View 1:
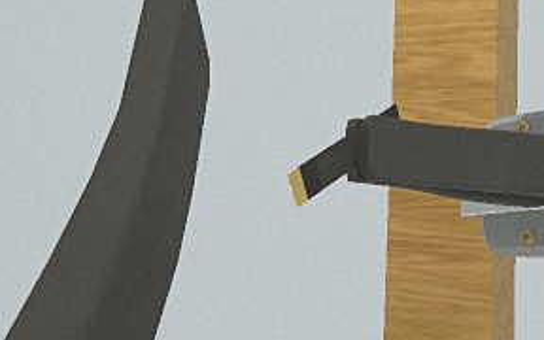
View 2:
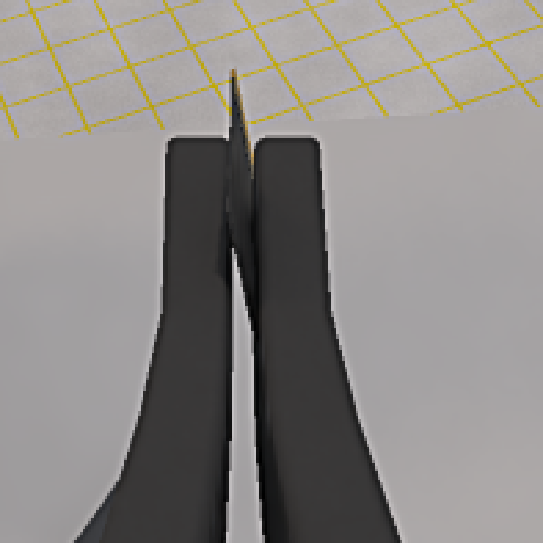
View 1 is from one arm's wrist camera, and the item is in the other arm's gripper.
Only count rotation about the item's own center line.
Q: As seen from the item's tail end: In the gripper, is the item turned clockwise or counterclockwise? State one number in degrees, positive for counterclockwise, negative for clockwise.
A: 12
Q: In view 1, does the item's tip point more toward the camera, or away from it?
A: Toward
